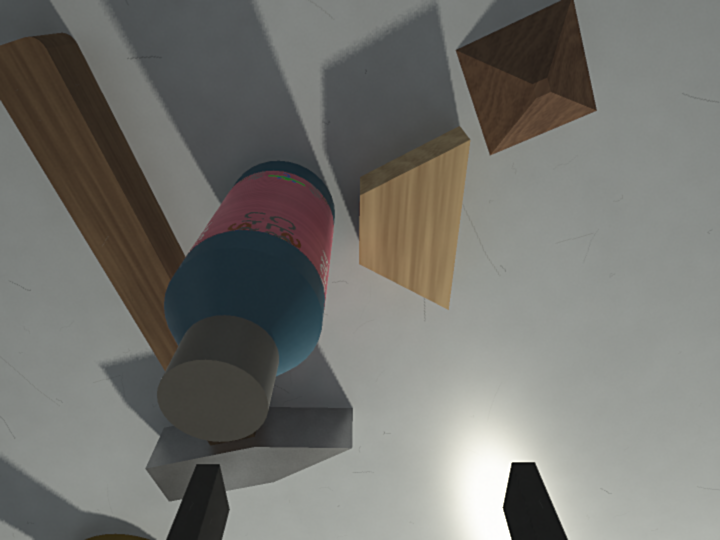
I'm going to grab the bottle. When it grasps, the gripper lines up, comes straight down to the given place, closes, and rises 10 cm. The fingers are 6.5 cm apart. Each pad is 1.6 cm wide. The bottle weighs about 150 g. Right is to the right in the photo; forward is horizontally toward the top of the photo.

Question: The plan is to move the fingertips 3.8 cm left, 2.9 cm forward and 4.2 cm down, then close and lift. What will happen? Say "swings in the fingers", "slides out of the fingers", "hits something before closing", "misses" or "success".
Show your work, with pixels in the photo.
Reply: Open fingertips: (111, 286) and (346, 284)
Their height above the table: 10.1 cm
Way in: clear.
The fingers overlap it by 2.4 cm from their tips.
They meet a corner or a slope.
That's too steep for friction to hold.
Answer: slides out of the fingers
